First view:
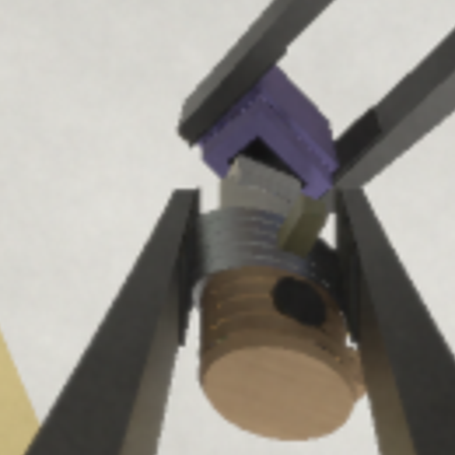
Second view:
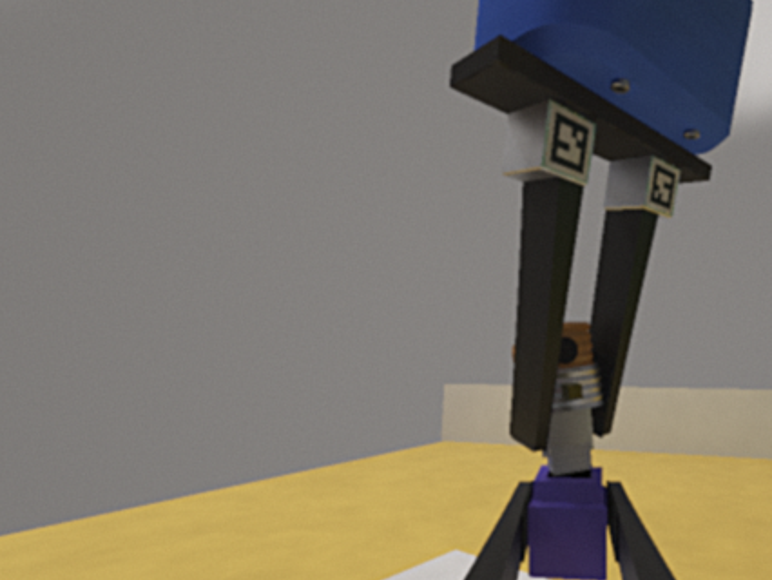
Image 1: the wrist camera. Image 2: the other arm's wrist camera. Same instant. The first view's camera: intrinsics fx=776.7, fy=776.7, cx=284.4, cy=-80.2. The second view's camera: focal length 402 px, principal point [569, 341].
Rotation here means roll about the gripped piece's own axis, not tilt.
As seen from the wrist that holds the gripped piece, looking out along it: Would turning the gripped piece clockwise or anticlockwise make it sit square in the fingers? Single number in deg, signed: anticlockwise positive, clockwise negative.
27.4

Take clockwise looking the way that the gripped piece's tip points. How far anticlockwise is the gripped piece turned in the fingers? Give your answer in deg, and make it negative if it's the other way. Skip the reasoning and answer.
-27.4
